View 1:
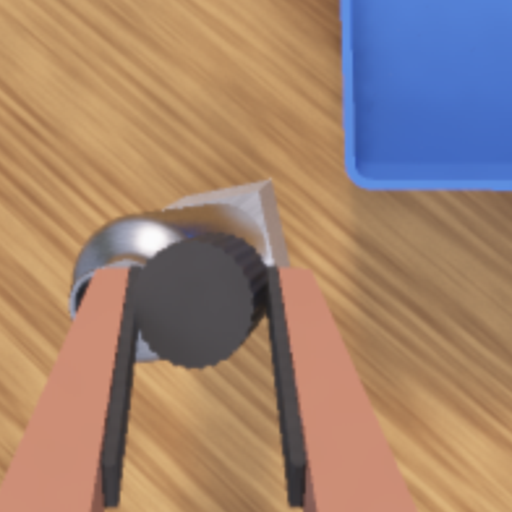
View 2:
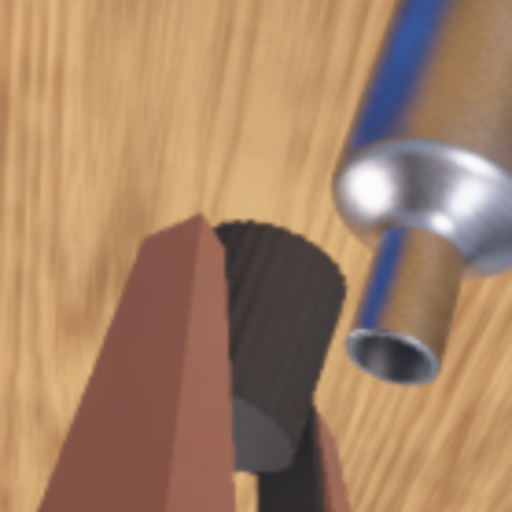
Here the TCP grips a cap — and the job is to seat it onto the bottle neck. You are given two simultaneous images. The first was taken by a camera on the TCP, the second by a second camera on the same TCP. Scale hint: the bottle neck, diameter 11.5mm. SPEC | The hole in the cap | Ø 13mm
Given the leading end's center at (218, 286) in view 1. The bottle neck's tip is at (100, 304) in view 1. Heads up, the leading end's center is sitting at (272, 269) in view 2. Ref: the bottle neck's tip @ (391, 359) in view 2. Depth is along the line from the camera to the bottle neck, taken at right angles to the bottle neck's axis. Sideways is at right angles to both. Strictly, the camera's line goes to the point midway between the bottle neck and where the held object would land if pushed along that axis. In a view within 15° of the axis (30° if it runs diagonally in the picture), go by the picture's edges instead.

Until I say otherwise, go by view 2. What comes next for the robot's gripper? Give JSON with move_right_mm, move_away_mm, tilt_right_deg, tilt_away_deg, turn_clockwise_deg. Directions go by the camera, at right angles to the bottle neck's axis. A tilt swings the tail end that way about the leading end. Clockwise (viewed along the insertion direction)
{"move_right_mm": 15.8, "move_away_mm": 13.1, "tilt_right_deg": 0, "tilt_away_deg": 0, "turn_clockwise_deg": 0}
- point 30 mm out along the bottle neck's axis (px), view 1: (25, 337)
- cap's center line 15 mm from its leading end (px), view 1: (198, 299)
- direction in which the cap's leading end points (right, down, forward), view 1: [0.21, 0.15, 0.97]
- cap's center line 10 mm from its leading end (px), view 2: (243, 346)
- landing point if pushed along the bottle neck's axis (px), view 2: (278, 254)
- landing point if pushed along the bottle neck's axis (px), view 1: (221, 285)
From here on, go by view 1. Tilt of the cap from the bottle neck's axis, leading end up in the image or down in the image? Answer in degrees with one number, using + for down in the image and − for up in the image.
0
